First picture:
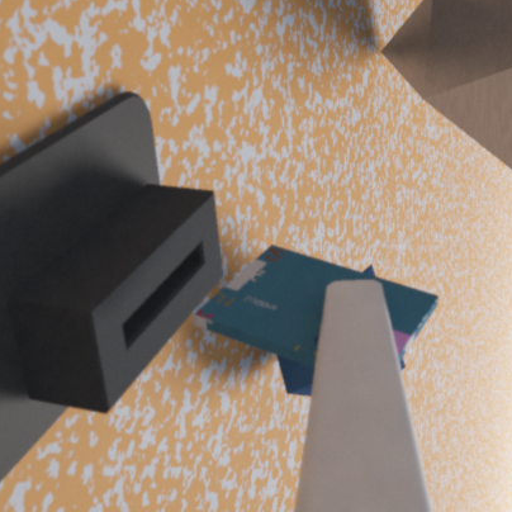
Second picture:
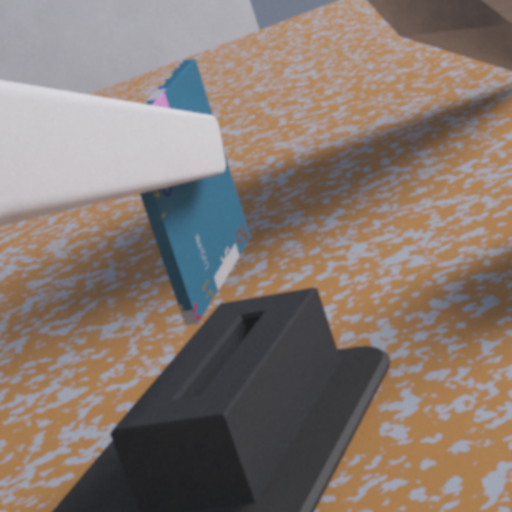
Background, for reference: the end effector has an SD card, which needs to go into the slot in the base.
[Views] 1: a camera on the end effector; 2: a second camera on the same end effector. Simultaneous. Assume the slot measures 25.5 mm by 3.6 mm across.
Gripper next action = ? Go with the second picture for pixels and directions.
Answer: Swing the SD card's back end 10° away from the viewer, pivoting on its leading end. Move the SD card 3.4 mm to the left and 5.0 mm toward the viewer. Then guide it straight in.
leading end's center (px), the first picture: [234, 281]
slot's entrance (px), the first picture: [167, 291]
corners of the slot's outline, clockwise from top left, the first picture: [201, 244], [203, 262], [127, 345], [124, 325]
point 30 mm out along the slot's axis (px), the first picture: [341, 316]
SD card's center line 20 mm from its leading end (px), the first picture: [341, 317]
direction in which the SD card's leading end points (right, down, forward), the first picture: [-0.91, -0.23, 0.36]
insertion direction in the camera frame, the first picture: [-0.96, -0.08, 0.28]
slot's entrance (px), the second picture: [221, 352]
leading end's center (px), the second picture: [219, 279]
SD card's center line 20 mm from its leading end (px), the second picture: [182, 165]
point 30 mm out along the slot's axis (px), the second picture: [156, 169]
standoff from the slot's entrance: 9.3 mm
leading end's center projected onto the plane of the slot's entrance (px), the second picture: [238, 333]
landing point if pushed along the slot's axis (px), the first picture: [184, 274]
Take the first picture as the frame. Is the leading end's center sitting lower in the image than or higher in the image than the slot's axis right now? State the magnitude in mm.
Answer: 3.1 mm higher
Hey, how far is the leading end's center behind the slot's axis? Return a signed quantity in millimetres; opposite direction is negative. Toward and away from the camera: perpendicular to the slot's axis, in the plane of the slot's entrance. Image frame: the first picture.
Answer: +5.2
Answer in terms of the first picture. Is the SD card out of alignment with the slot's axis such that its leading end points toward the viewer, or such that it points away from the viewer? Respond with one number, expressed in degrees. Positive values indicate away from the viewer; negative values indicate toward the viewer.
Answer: +4
